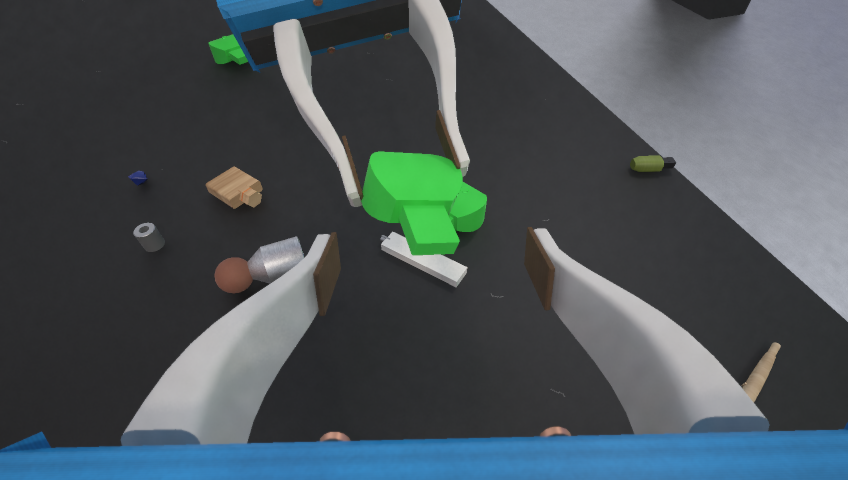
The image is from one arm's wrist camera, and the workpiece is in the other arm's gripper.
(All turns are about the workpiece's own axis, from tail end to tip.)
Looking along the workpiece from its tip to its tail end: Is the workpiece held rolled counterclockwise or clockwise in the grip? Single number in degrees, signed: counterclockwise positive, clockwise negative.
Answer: -22.4
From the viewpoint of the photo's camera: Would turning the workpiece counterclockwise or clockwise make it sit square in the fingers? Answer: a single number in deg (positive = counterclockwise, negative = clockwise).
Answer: +22.4
